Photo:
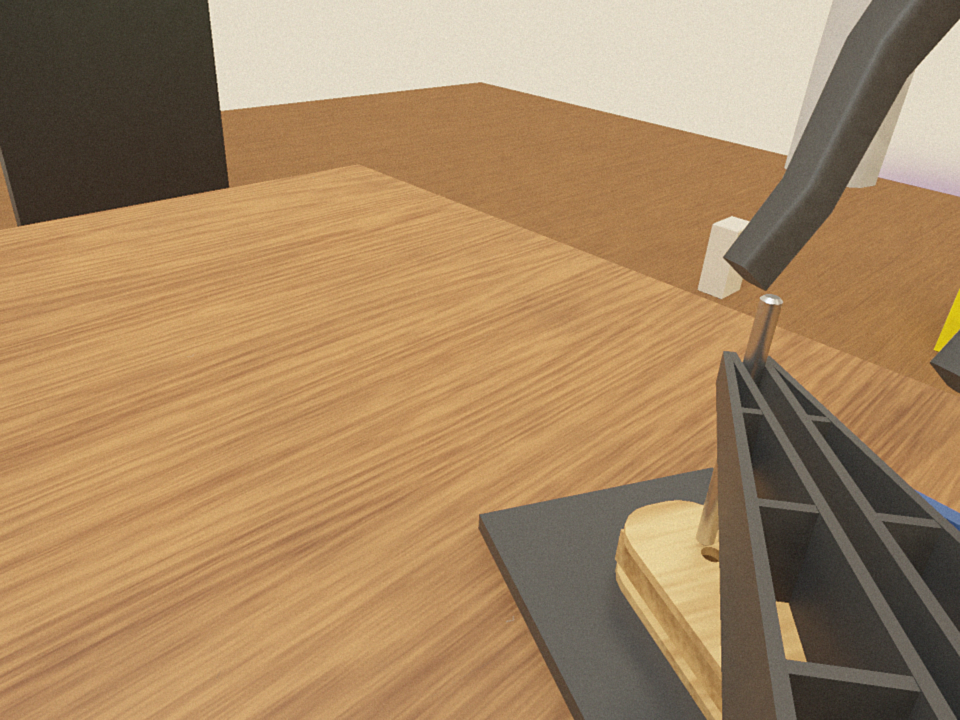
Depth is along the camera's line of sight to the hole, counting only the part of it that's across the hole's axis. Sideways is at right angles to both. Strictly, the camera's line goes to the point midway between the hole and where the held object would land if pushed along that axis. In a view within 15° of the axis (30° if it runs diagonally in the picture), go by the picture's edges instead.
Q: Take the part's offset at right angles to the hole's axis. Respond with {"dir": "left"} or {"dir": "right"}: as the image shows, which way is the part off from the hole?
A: {"dir": "left"}
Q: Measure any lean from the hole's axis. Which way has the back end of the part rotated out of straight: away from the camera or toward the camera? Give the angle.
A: Away from the camera, 4.2°
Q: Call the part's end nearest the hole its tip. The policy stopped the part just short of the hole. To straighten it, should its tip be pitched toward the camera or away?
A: Its tip should be pitched away from the camera.
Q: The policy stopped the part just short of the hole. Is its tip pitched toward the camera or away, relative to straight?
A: Its tip is pitched toward the camera.
